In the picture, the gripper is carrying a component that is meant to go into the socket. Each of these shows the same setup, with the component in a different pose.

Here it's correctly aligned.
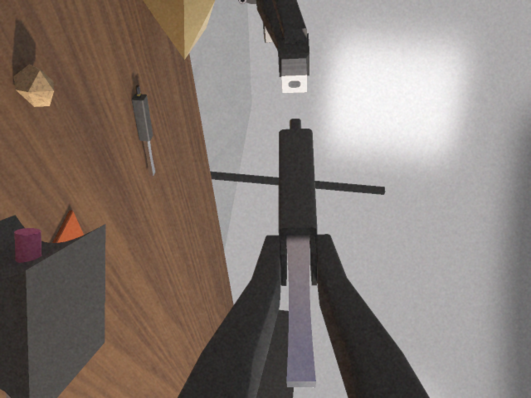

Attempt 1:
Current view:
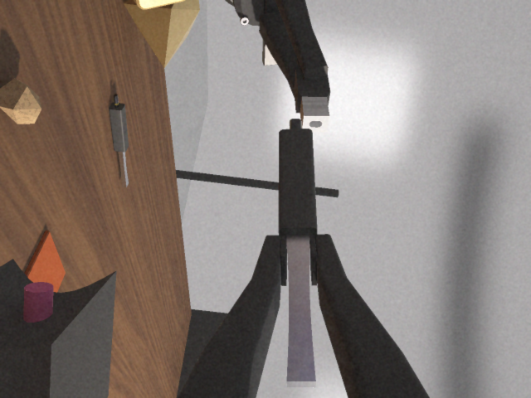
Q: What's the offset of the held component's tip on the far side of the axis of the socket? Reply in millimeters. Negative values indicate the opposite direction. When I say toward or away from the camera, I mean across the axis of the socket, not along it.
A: -7
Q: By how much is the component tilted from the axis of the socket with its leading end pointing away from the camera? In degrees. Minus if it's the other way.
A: 0.6
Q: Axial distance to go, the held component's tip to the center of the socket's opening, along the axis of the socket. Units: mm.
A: 5 mm

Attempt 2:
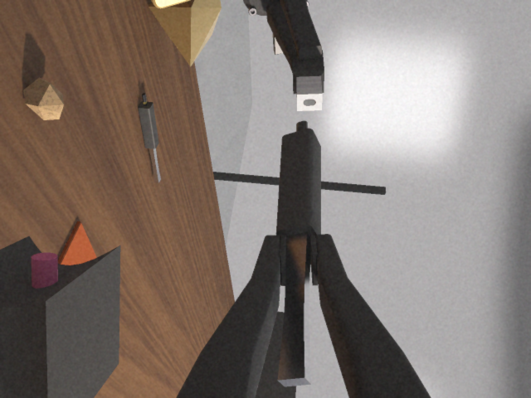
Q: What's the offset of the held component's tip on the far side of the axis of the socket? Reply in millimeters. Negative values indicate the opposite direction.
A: -3
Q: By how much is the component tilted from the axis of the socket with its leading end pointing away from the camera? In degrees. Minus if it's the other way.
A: 1.7
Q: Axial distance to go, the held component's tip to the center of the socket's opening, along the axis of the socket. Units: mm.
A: 16 mm

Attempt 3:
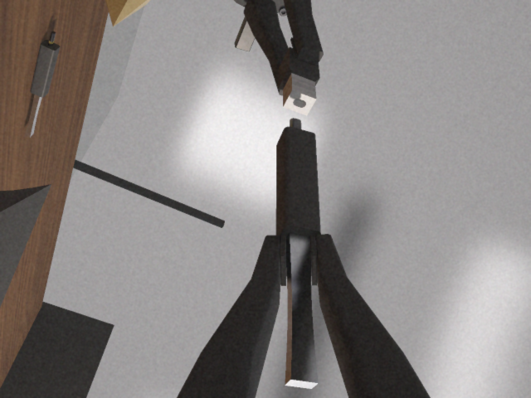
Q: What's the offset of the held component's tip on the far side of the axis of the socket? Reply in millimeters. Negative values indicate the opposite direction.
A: 3
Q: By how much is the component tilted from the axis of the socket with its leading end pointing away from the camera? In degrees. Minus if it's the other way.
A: -3.4
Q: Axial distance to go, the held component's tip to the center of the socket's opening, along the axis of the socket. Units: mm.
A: 6 mm

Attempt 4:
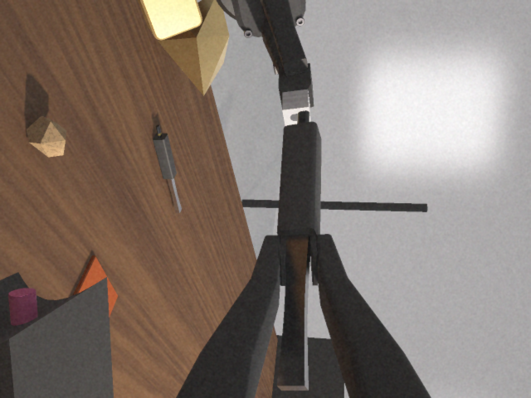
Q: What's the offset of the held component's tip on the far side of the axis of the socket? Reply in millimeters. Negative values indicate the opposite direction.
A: -6
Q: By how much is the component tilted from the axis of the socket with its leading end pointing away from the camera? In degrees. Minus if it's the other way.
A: -6.9
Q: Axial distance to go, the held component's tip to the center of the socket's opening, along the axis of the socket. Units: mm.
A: 6 mm

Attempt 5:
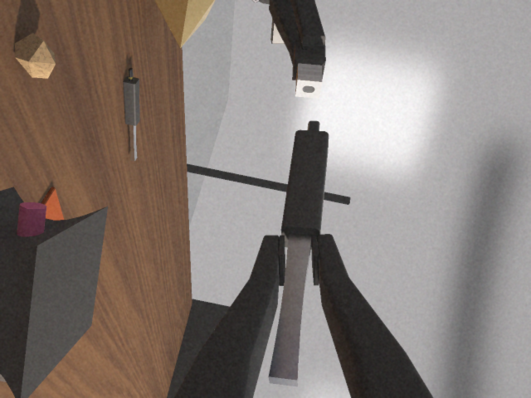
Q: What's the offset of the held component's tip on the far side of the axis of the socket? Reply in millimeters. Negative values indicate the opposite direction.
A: -2
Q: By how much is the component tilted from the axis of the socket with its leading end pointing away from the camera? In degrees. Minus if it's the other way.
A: 0.8
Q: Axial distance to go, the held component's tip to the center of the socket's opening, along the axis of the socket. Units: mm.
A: 24 mm
